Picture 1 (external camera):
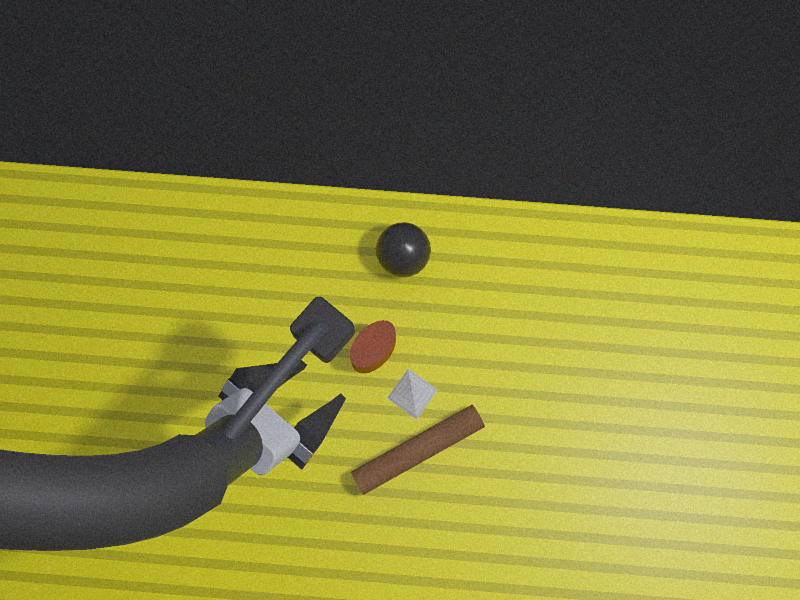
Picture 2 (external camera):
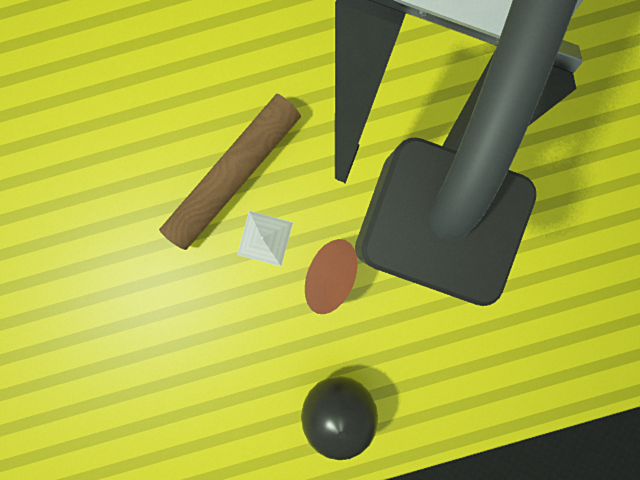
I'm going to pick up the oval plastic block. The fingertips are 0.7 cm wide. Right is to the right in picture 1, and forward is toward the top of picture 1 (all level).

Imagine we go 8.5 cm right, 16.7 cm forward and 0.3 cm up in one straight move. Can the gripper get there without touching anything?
Yes.
